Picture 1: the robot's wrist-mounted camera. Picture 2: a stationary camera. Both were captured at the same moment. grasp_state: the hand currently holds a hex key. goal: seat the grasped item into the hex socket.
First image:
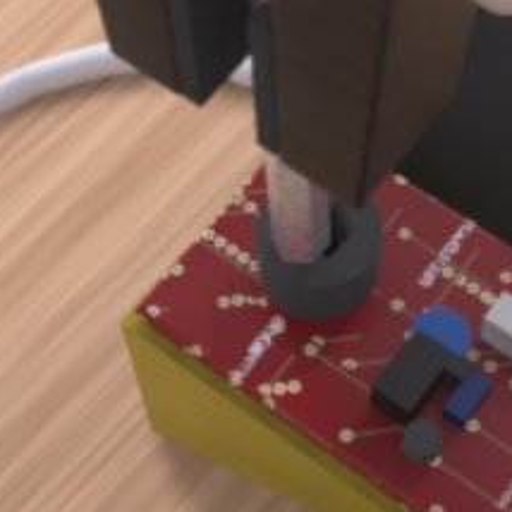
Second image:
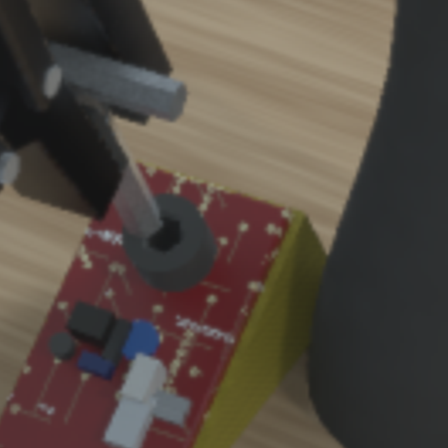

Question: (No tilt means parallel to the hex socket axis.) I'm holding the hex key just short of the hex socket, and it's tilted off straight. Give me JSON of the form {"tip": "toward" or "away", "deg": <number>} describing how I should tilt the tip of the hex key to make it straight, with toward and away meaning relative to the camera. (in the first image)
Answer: {"tip": "away", "deg": 3}
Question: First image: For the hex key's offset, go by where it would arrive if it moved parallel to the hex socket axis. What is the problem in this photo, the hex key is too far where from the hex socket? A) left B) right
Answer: A
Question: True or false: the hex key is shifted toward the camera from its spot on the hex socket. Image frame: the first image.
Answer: True
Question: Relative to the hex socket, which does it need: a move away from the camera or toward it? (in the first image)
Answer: away
